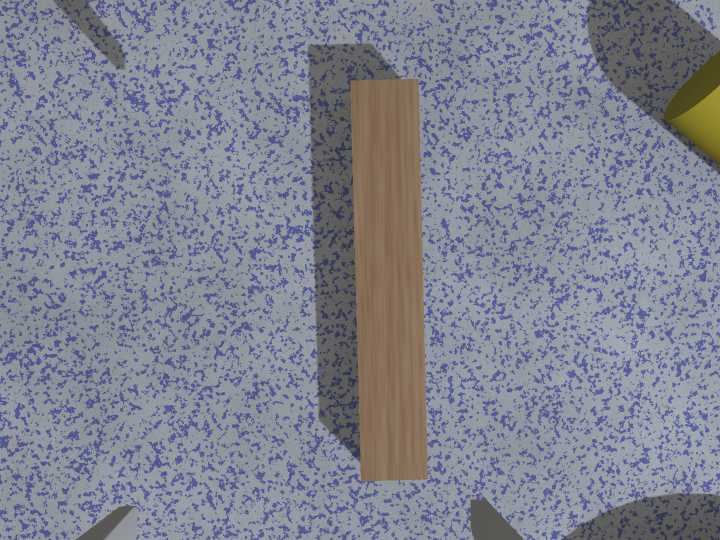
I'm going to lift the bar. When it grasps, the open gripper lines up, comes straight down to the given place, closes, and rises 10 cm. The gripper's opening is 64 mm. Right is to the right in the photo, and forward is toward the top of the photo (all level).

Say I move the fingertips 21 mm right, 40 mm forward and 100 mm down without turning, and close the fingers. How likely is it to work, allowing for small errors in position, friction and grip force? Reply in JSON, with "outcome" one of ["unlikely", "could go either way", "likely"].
{"outcome": "could go either way"}
